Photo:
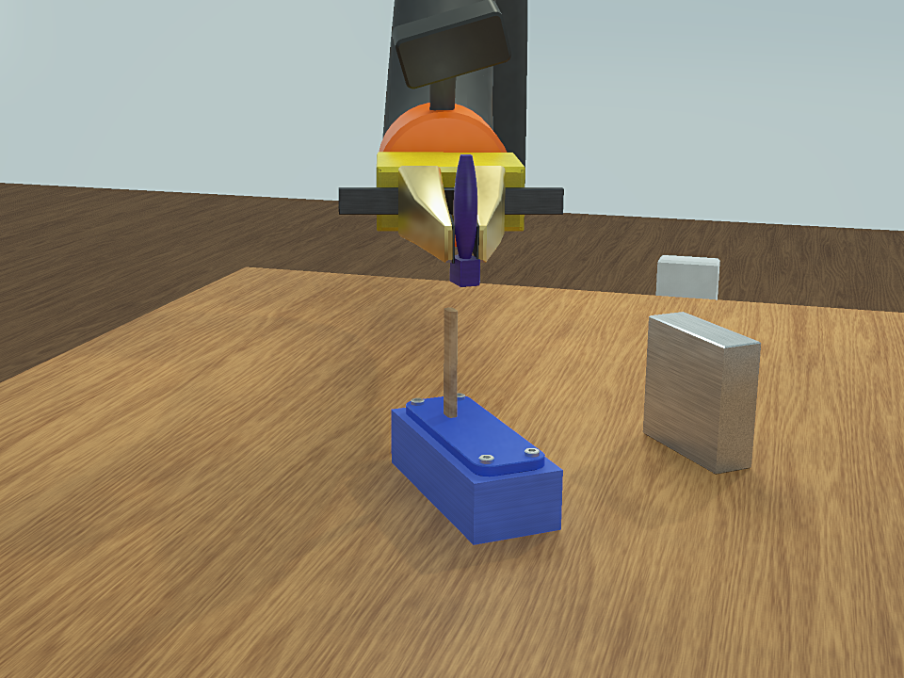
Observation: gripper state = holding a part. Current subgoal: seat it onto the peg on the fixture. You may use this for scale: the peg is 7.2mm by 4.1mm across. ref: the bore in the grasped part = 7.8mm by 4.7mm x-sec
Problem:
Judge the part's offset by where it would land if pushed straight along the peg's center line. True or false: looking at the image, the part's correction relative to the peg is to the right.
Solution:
False

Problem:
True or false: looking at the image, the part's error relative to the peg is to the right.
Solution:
True
